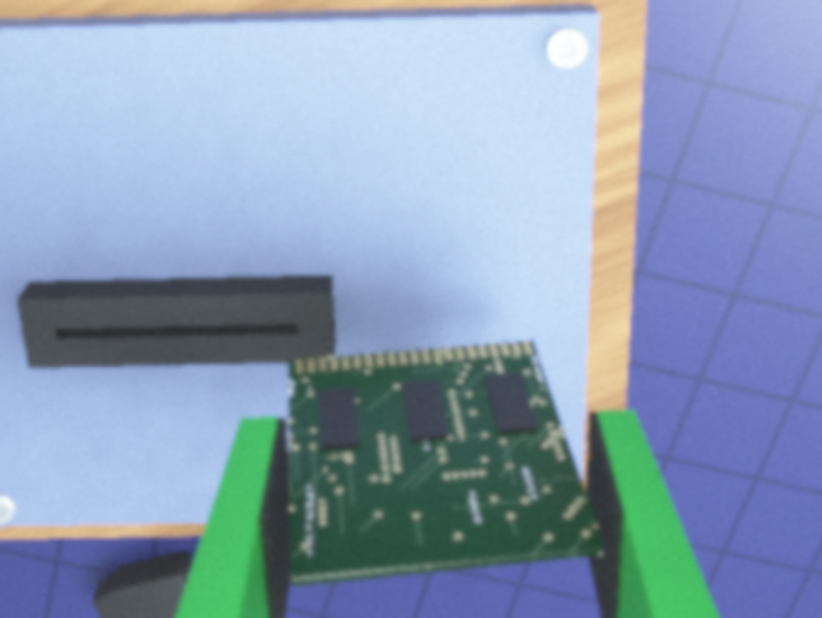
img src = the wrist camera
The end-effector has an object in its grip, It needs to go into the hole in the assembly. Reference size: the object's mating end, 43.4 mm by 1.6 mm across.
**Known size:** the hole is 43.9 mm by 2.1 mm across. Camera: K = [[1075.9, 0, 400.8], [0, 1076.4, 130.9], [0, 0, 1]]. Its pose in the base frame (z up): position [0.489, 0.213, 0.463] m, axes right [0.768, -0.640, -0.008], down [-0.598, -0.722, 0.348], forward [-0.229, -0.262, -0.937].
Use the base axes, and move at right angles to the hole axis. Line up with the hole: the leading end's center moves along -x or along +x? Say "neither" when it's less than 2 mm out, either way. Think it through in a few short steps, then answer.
Move right ≈ -41.8 mm, along [0.63, -0.78, 0.00]
Move to the far side ≈ 7.3 mm, along [-0.78, -0.63, 0.00]
x: -41.8 × 0.63 + 7.3 × -0.78 = -32.0 mm
Answer: -x

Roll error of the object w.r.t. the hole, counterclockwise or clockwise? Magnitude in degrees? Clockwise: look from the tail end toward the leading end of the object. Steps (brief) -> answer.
Across its leading end, its midline runs from (289, 363) to (531, 342)
Matched to the hole, that would run from (289, 363) to (531, 342)
So it's rolled about 0°
Answer: 0°

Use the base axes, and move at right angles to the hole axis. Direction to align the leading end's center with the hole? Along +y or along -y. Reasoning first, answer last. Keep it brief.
Move right ≈ -41.8 mm, along [0.63, -0.78, 0.00]
Move to the far side ≈ 7.3 mm, along [-0.78, -0.63, 0.00]
y: -41.8 × -0.78 + 7.3 × -0.63 = 28.0 mm
Answer: +y

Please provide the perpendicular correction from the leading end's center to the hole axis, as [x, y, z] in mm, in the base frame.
[-31.9, 28.1, 0.0]

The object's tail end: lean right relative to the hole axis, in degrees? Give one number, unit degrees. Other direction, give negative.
7

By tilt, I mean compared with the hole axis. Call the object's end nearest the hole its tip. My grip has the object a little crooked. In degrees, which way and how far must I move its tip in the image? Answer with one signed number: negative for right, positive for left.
-7°

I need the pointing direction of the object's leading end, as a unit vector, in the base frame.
[-0.02, 0.15, -0.99]

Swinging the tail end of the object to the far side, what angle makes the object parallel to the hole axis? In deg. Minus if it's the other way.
-4

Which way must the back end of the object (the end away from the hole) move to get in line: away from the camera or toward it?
Toward it
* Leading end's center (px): (411, 352)
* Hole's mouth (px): (176, 331)
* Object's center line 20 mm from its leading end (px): (425, 430)
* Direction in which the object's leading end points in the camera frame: [-0.10, -0.44, 0.89]
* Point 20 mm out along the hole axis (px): (151, 395)
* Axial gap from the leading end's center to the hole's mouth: 5.0 mm
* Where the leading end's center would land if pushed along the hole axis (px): (411, 337)
